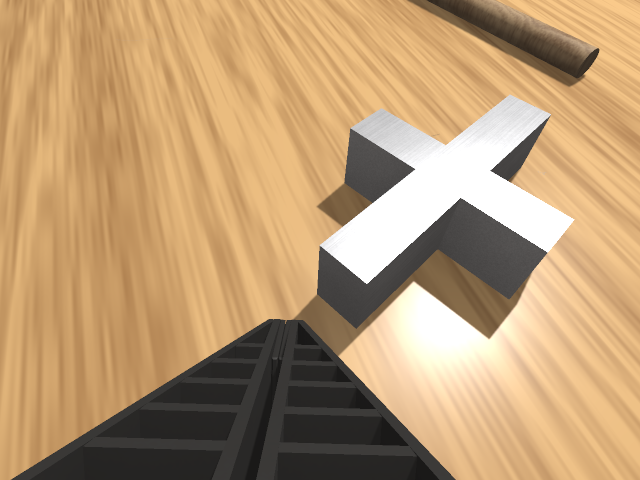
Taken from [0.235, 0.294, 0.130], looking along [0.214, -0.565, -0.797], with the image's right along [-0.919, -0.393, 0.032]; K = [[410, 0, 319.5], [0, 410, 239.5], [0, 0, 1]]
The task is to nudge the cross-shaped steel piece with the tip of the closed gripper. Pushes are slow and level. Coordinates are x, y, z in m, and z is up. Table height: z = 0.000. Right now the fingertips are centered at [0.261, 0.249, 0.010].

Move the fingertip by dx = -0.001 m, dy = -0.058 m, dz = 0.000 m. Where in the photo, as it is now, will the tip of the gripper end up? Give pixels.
[354, 214]

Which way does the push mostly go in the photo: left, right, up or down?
up

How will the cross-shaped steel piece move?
It slides, and turns clockwise by about 20° (seen from above).

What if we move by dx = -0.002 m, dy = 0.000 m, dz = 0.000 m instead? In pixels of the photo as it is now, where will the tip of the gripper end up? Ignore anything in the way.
[292, 345]
